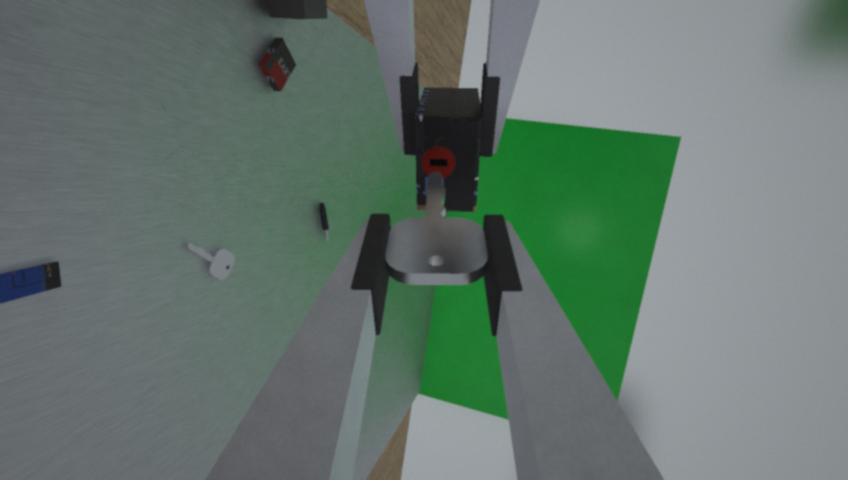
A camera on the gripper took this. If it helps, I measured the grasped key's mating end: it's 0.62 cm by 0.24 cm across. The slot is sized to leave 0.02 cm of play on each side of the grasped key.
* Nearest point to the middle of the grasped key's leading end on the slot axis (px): (437, 174)
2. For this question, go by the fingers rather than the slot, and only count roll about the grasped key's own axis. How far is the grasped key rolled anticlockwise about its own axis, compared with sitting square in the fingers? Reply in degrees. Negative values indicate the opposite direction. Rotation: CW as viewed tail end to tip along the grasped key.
0.4
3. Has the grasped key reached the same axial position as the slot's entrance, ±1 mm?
No
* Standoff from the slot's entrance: 10.8 mm
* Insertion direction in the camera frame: [0.07, -0.54, 0.84]
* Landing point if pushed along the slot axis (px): (438, 162)
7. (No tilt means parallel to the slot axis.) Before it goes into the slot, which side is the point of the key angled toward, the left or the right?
It's angled toward the left.
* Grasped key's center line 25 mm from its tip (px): (436, 212)
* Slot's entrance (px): (438, 162)
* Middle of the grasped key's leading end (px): (437, 174)
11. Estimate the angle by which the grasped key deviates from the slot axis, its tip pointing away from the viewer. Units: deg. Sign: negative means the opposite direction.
-1.0
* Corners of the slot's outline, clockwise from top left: (429, 158), (447, 159), (447, 166), (429, 166)
